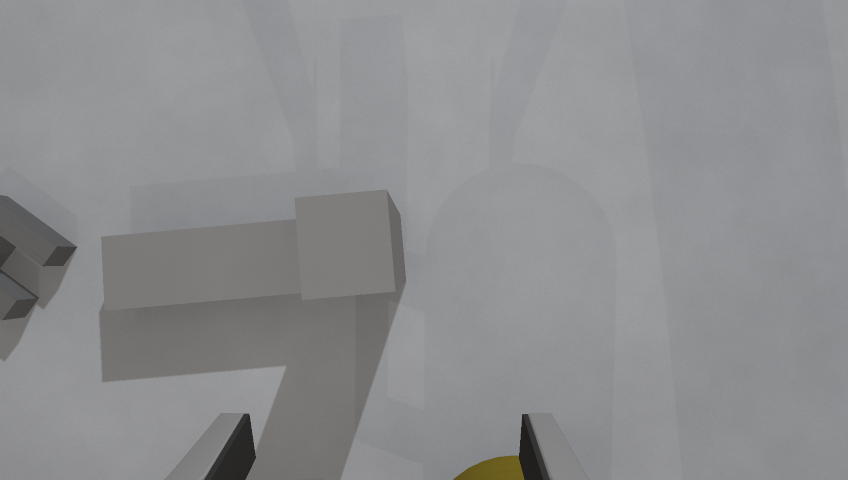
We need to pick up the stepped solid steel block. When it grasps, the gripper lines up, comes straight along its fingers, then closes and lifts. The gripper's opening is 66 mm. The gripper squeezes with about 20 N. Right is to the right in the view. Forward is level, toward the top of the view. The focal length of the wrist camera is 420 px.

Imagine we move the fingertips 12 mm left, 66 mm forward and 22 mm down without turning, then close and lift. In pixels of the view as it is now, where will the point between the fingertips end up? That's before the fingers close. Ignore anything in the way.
[354, 188]

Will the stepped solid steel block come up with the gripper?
Yes.

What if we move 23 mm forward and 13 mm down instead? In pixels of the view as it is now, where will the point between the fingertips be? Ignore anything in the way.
[391, 333]

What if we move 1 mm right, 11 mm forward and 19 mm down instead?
[397, 372]
